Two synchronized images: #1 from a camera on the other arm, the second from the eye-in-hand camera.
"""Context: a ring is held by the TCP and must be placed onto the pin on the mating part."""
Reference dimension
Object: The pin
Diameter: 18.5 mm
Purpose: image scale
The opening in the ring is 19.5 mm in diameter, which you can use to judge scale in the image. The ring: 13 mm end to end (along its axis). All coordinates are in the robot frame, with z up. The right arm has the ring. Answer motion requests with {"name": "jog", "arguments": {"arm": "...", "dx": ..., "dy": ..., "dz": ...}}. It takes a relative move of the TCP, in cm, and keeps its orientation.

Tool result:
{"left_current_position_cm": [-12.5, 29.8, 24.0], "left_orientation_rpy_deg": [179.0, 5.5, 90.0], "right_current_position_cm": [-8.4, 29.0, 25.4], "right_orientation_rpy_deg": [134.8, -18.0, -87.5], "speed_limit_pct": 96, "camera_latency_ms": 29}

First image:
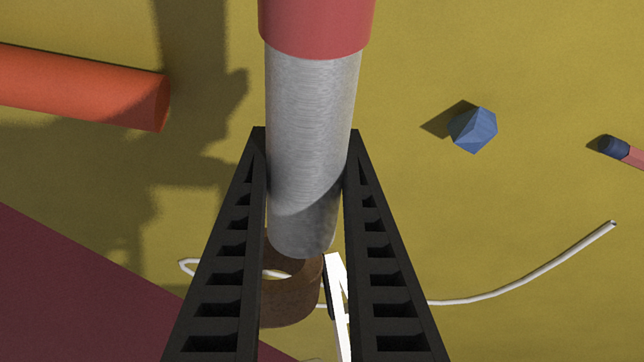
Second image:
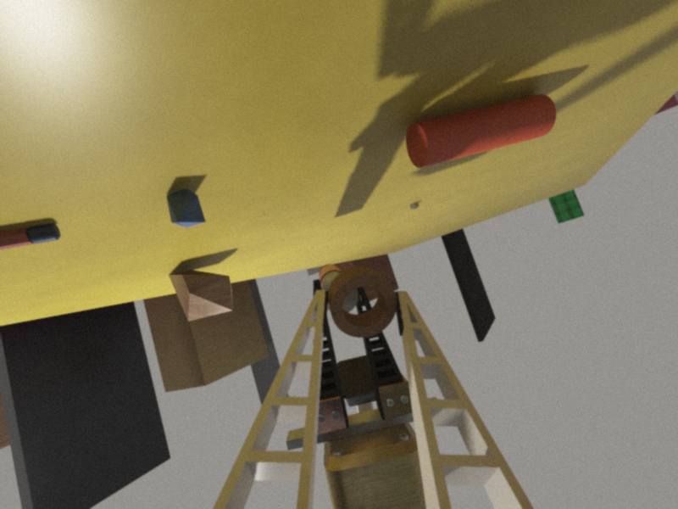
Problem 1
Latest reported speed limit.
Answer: 96%

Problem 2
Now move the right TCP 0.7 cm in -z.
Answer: {"name": "jog", "arguments": {"arm": "right", "dx": 0.0, "dy": 0.0, "dz": -0.7}}
